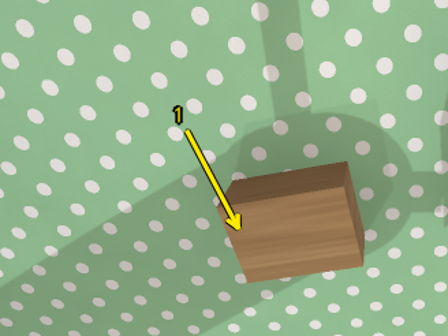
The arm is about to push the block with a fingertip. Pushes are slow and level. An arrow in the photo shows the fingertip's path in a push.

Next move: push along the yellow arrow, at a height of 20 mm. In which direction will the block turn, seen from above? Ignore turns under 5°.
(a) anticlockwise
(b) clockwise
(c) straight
a
